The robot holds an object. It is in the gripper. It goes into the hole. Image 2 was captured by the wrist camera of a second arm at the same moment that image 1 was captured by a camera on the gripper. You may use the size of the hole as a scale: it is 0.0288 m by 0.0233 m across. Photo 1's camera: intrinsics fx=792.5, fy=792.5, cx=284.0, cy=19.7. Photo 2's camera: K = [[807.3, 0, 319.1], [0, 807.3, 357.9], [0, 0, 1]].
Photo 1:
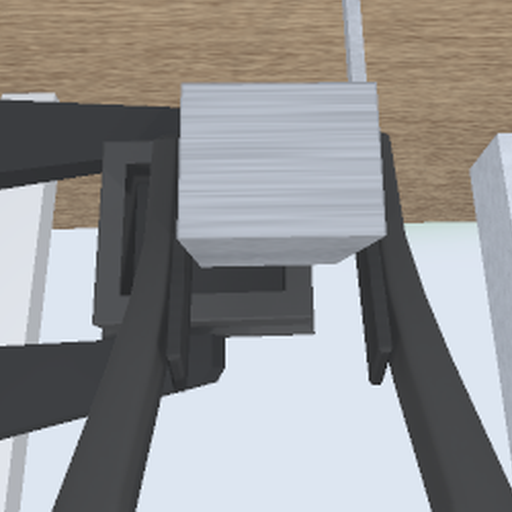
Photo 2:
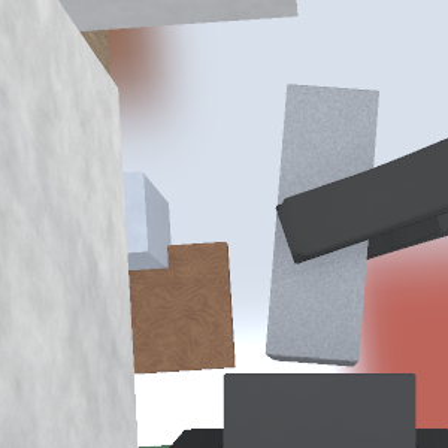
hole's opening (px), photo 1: (203, 225)
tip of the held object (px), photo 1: (268, 213)
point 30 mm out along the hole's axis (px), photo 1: (190, 186)
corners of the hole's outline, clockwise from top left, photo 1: (126, 163), (281, 159), (286, 291), (119, 296)
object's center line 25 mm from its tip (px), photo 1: (272, 192)
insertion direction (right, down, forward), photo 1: [-0.03, 0.42, 0.91]
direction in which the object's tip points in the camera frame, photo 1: [-0.05, 0.35, 0.94]
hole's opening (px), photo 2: (319, 374)
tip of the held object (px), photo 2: (313, 361)
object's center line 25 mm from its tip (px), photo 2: (322, 240)
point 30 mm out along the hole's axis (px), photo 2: (319, 217)
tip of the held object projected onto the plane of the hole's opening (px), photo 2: (313, 375)
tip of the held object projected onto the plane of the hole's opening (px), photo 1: (267, 216)

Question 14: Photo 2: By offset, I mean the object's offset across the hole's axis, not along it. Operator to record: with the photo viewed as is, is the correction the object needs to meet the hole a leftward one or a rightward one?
Rightward

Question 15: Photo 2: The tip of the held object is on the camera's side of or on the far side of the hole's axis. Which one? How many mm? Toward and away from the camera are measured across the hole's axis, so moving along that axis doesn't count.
11.5 mm to the far side

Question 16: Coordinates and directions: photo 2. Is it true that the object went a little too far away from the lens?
Yes

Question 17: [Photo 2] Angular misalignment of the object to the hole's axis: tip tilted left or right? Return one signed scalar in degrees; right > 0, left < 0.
-4

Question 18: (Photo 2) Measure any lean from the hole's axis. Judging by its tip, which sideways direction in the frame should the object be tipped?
Right

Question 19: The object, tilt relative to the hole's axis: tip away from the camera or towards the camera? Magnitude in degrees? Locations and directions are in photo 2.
1° towards
